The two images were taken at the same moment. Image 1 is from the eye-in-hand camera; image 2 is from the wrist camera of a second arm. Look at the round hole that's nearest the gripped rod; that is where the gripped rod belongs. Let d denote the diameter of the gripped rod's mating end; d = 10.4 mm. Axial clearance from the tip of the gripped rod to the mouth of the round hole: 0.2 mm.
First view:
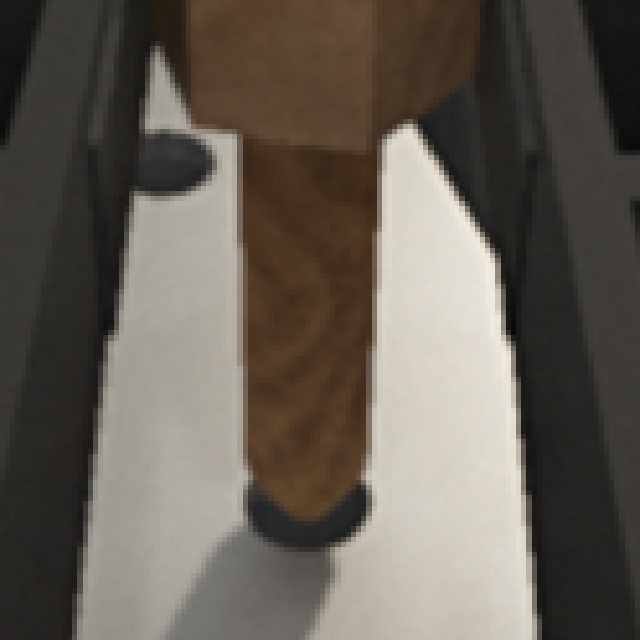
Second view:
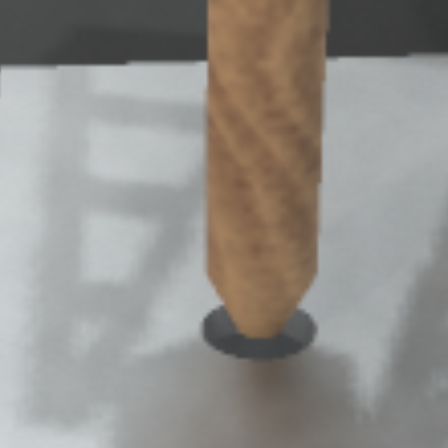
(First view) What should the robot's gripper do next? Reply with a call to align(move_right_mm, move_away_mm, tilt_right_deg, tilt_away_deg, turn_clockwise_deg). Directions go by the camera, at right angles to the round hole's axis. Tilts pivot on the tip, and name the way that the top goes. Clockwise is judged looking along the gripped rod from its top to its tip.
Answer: align(0.1, 0.1, 0, 0, 0)
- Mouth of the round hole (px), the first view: [307, 501]
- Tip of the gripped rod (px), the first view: [306, 501]
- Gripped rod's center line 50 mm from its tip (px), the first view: [311, 31]
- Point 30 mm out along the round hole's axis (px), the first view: [311, 249]
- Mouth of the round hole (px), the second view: [258, 328]
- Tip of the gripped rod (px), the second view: [260, 326]
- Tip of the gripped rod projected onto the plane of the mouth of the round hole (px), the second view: [260, 328]
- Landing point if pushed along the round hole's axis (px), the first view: [306, 502]
